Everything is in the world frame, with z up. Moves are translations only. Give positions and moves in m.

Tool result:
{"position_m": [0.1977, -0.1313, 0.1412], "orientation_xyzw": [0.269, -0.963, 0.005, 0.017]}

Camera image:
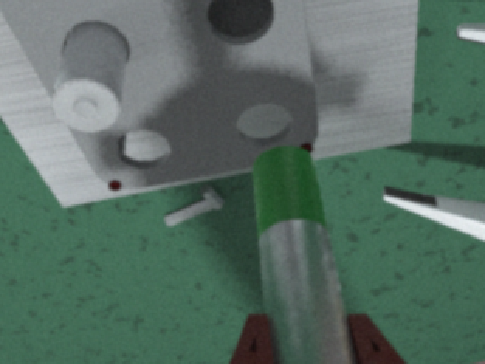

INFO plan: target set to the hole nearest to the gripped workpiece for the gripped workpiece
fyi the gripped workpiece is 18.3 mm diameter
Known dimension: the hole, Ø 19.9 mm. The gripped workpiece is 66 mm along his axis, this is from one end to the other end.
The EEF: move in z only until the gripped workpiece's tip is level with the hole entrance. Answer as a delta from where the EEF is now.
[0.0000, 0.0000, -0.0312]
